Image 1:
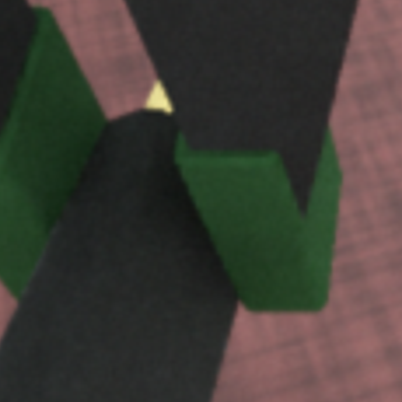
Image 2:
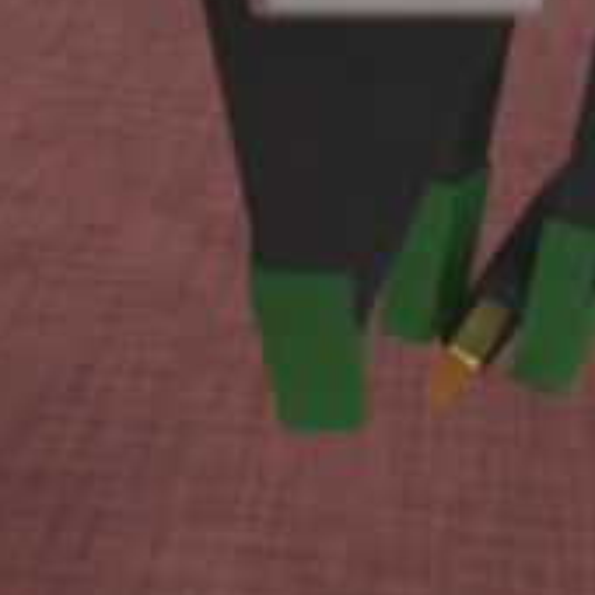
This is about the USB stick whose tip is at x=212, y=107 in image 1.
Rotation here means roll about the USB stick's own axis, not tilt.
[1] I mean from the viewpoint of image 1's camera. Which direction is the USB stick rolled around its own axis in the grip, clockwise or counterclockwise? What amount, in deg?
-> 21 degrees counterclockwise

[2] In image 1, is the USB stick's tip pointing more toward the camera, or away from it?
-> Away
